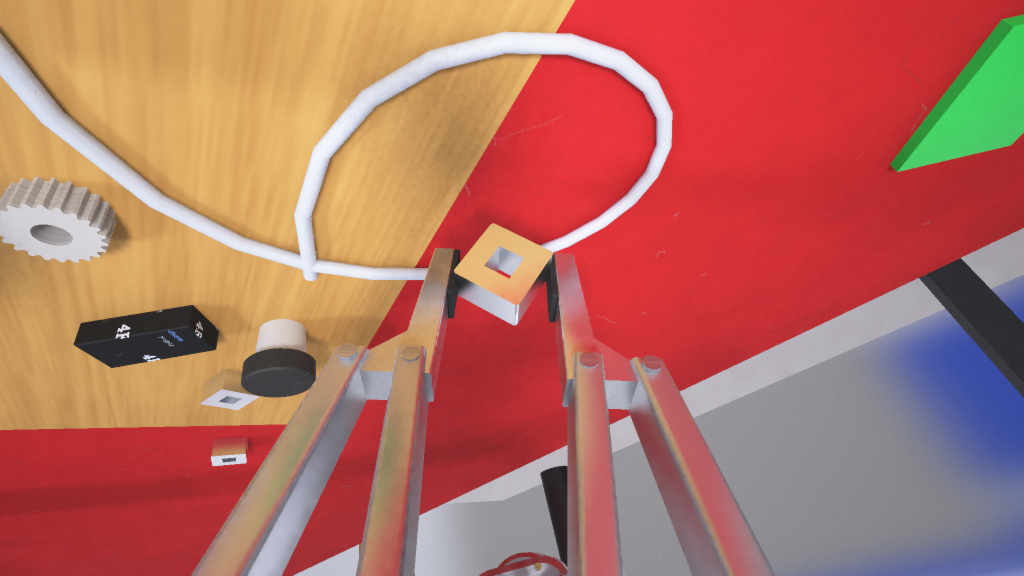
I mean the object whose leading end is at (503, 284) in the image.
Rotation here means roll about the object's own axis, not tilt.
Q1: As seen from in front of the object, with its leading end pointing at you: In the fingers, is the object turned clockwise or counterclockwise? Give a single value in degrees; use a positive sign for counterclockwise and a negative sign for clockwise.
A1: +29
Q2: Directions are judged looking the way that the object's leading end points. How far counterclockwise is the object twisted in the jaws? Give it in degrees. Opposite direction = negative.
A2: -29
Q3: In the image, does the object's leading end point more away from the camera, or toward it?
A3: away
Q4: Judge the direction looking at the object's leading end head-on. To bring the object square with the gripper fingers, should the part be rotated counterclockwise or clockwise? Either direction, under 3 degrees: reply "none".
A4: clockwise
